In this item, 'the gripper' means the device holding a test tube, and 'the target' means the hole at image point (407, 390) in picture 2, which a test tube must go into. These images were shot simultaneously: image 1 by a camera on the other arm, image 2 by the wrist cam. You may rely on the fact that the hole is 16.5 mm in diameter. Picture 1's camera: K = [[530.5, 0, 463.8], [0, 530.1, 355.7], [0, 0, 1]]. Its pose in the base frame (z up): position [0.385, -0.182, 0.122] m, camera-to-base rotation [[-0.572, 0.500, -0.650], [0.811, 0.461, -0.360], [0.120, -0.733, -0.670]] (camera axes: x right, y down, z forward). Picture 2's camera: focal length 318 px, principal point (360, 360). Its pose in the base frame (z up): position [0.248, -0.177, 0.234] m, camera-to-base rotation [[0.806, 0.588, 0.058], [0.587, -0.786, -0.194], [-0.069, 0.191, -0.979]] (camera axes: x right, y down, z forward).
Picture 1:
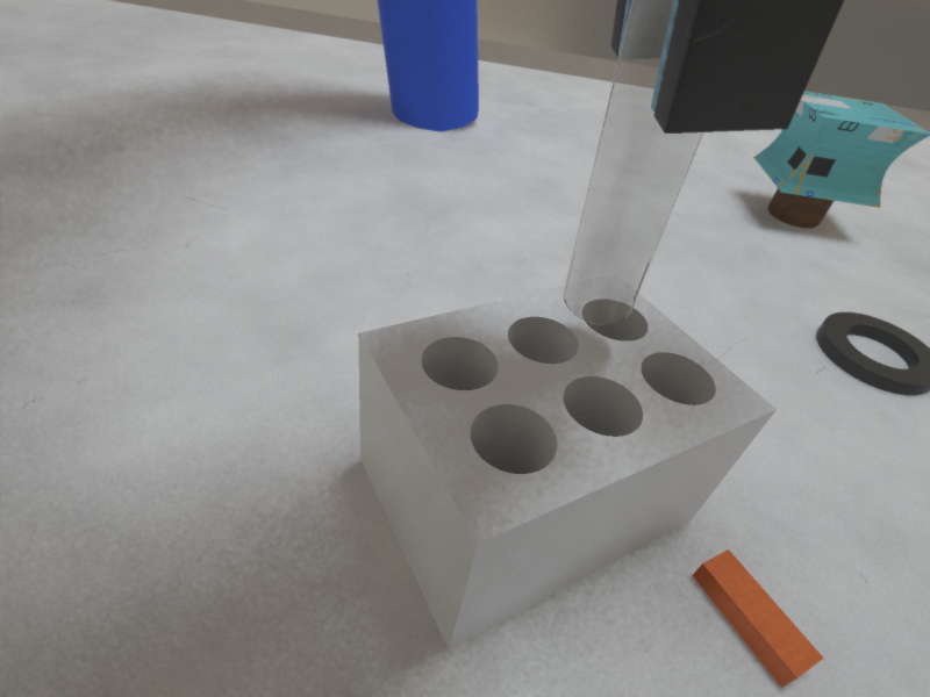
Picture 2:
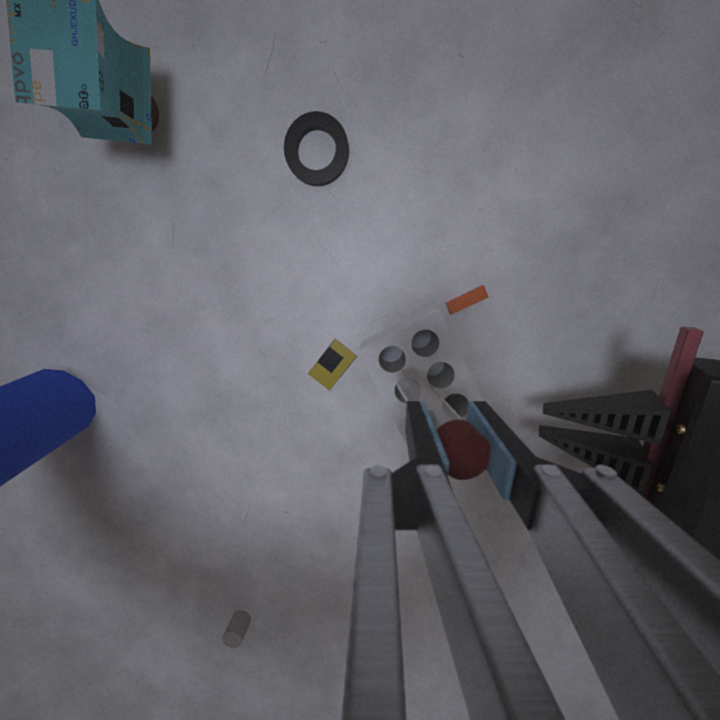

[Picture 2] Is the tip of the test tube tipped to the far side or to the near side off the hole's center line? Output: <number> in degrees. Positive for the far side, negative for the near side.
-9
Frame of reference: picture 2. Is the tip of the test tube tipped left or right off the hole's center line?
left
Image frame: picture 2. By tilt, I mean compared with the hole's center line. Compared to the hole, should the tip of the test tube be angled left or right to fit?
Right.
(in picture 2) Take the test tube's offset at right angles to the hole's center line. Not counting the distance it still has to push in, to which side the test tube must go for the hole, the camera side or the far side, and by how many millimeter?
To the far side, 9 mm.
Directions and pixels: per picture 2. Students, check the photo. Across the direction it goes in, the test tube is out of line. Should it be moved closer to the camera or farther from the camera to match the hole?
Farther
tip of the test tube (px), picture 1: (597, 300)
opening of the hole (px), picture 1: (543, 339)
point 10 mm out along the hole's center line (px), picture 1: (553, 304)
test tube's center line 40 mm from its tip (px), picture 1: (652, 126)
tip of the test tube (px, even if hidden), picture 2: (408, 380)
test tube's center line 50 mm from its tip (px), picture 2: (440, 422)
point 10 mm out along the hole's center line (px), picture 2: (409, 395)
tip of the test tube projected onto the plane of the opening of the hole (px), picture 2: (407, 375)
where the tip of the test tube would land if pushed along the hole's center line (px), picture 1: (582, 340)
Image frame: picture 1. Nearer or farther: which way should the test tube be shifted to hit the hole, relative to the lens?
Nearer
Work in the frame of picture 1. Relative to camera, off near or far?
Far
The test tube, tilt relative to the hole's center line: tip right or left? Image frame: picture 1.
right
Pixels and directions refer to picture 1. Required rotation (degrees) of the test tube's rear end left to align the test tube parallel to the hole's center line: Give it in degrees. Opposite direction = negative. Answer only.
-2
